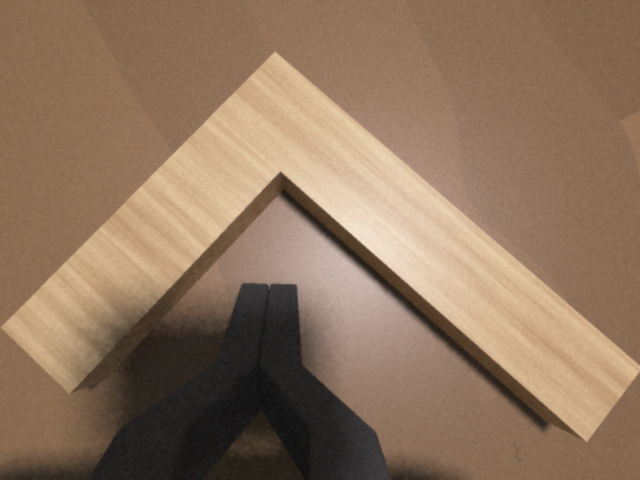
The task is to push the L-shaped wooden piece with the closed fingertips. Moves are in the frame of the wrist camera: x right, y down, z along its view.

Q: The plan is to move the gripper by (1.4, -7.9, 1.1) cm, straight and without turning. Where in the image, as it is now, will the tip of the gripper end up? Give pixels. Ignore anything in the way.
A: (319, 46)

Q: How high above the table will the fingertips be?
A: 0.9 cm

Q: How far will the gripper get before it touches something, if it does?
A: About 2.4 cm

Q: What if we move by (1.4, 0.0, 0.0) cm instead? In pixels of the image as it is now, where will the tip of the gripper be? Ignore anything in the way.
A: (321, 308)

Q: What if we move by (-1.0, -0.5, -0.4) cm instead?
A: (232, 290)
